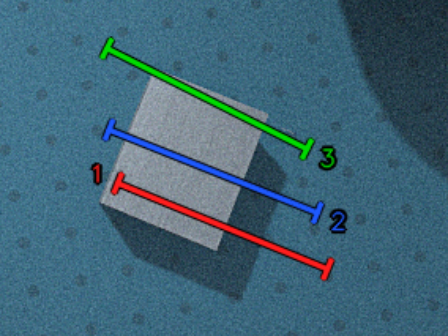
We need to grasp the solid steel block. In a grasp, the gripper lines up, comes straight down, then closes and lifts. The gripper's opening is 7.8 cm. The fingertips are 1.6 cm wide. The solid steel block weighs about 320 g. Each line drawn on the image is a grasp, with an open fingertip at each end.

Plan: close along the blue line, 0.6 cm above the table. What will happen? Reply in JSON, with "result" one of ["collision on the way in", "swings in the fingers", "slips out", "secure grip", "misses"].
{"result": "secure grip"}
